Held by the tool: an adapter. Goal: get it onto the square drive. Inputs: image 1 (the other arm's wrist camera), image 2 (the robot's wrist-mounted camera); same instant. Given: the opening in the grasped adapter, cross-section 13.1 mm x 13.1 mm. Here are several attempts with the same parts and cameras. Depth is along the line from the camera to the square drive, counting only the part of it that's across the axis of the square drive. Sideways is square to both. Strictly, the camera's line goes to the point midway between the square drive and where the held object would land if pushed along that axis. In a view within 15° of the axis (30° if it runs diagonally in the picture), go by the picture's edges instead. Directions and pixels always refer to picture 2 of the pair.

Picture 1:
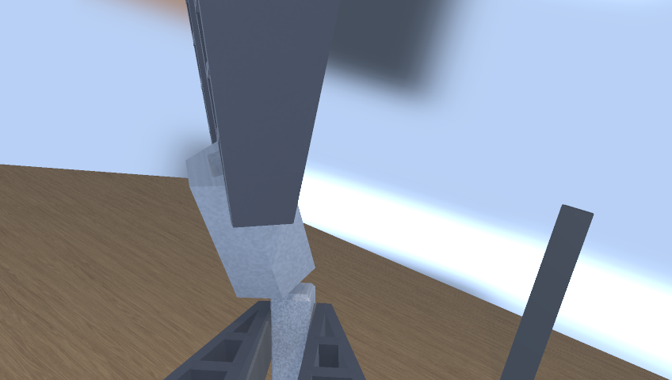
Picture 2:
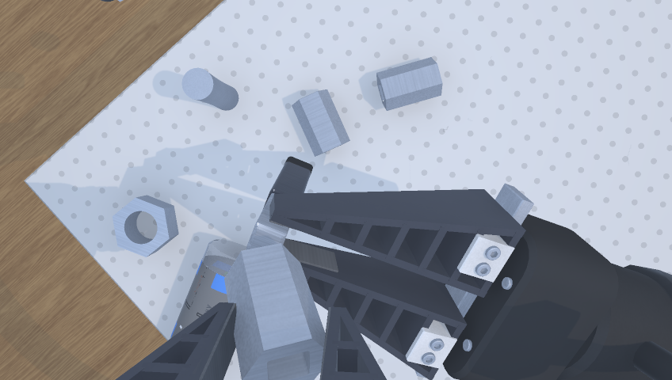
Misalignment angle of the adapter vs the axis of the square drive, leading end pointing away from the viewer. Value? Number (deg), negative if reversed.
-9
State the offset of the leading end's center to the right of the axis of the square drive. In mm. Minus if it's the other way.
3.0
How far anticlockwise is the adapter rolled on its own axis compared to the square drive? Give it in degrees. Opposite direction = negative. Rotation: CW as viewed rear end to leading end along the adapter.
22

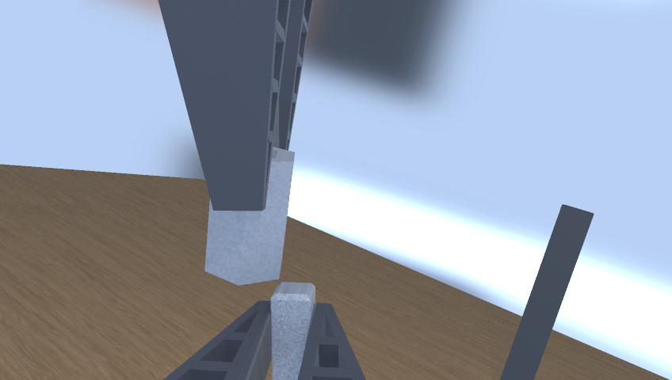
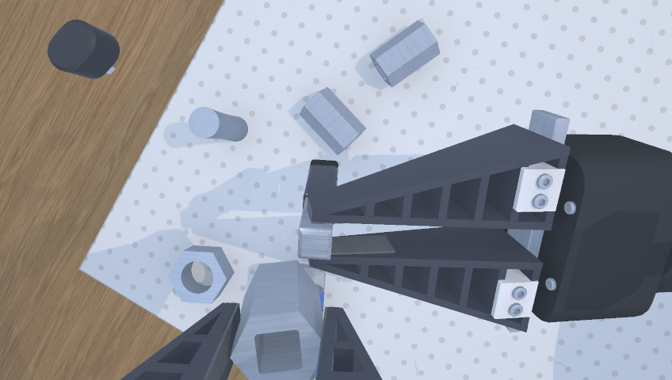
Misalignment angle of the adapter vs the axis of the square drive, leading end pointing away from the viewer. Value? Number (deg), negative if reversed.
9
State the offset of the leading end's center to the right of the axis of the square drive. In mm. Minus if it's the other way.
-9.1
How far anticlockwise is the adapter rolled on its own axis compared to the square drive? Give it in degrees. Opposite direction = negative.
8

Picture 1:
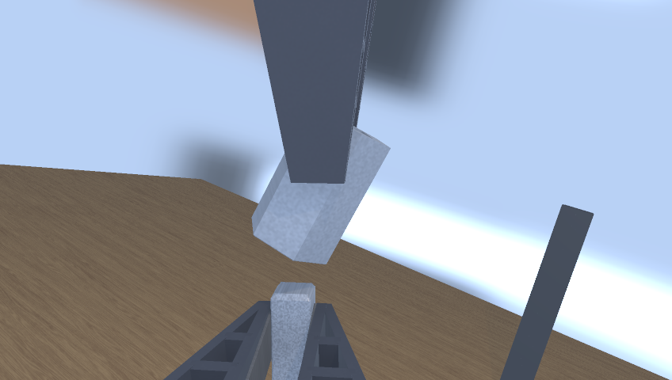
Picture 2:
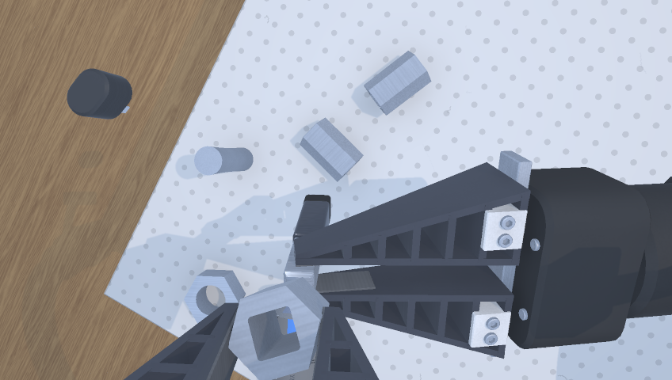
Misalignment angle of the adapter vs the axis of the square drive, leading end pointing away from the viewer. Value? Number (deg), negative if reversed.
27
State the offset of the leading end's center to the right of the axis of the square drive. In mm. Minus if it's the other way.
0.7
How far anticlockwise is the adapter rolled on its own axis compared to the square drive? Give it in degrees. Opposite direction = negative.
18
